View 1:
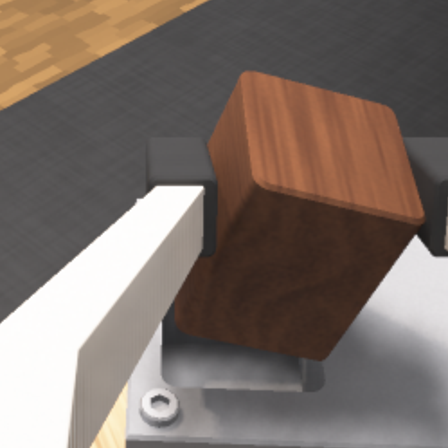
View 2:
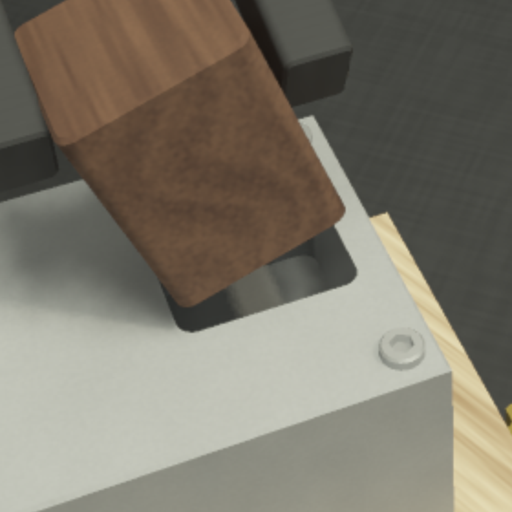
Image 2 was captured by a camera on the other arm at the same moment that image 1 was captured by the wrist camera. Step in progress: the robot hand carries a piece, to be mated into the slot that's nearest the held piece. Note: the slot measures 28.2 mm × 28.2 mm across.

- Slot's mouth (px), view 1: (239, 326)
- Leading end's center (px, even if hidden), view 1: (245, 286)
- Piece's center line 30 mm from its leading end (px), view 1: (316, 166)
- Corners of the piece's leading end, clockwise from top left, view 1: (173, 217), (305, 247), (324, 361), (177, 331)
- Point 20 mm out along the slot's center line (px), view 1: (249, 245)
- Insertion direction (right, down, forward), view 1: [-0.01, 0.78, 0.62]
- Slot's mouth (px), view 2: (244, 244)
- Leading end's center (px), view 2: (236, 208)
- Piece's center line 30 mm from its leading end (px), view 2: (143, 63)
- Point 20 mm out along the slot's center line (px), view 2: (227, 147)
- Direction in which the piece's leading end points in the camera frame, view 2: [0.27, 0.57, 0.78]
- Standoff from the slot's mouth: 0.90 cm
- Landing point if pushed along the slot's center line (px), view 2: (244, 250)
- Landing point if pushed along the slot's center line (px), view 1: (241, 321)
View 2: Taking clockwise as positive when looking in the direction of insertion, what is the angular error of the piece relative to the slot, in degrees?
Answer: -2.2°
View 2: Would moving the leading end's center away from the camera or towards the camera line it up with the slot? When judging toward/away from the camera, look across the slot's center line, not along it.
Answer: Away
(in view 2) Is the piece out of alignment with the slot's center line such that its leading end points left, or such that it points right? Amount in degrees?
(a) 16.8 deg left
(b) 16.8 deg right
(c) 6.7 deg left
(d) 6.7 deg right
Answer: b
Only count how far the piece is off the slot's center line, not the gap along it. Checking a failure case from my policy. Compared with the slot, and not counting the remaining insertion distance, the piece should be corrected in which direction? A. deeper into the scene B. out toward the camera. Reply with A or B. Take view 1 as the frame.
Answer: B
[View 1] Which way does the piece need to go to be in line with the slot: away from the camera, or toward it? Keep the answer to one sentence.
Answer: It needs to go toward the camera.
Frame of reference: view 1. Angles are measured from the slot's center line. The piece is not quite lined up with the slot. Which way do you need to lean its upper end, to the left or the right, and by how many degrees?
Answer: To the left, 16.8°
